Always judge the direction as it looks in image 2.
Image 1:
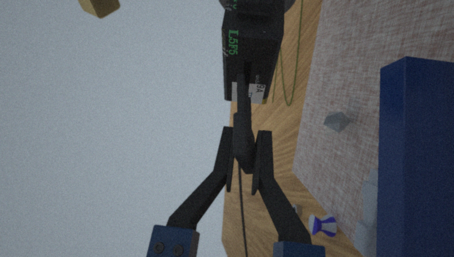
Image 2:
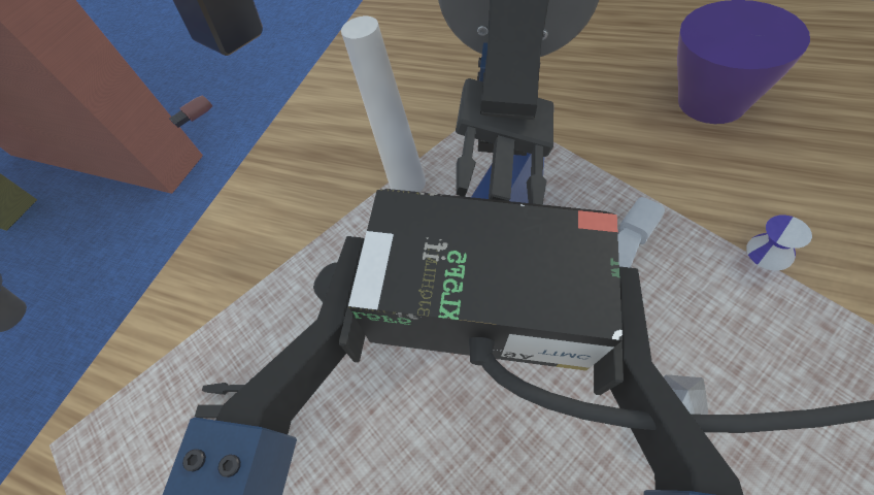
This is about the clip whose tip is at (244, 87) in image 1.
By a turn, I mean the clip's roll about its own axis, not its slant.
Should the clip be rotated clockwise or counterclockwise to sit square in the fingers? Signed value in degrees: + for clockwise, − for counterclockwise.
-13
